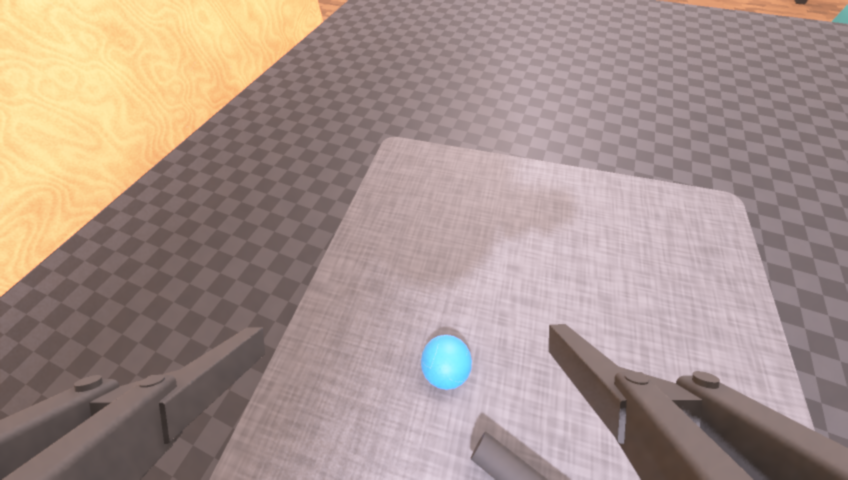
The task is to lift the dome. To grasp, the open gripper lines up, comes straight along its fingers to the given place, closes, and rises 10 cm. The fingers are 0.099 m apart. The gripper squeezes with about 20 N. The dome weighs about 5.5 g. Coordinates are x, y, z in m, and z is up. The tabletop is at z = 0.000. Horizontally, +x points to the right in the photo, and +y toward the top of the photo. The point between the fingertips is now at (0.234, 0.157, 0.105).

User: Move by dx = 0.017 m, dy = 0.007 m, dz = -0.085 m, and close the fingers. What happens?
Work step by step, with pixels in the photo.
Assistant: Open fingertips: (360, 368) and (532, 367)
Their height above the table: 0.020 m
Way in: clear.
Between the pads: nothing. They close 0.004 m short of it.
Answer: The fingers miss it, and close on air.

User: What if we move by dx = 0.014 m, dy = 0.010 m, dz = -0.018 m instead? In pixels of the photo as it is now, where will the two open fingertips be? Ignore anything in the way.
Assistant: (322, 329) and (564, 326)

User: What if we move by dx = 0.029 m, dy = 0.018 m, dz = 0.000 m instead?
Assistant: (351, 292) and (616, 288)
